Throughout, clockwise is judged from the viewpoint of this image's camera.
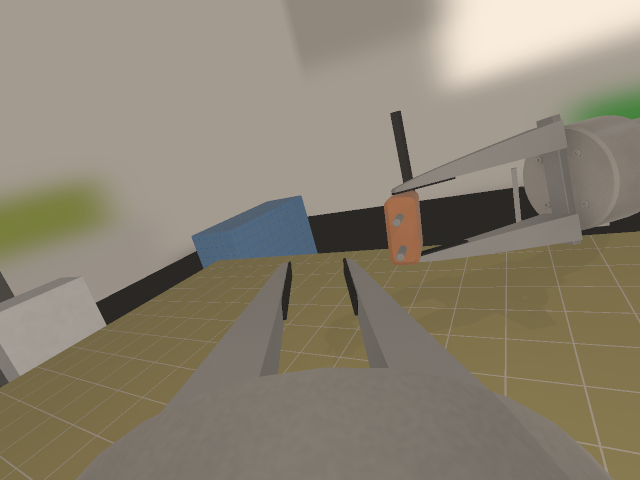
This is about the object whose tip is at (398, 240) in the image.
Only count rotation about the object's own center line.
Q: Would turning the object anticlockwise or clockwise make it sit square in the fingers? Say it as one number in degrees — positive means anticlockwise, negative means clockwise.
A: +7.1
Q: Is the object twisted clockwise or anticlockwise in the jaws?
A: Clockwise
